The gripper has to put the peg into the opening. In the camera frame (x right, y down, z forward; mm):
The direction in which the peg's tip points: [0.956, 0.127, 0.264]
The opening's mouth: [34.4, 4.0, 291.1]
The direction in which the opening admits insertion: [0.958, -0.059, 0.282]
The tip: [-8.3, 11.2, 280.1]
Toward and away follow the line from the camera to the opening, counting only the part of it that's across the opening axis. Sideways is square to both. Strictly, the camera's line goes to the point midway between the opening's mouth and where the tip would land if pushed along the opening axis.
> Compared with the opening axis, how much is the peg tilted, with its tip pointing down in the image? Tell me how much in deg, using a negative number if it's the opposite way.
11

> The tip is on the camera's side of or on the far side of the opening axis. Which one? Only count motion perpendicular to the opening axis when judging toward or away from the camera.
far side

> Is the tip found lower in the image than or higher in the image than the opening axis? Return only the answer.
lower

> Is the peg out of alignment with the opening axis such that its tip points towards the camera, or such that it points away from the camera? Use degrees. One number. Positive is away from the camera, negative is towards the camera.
0
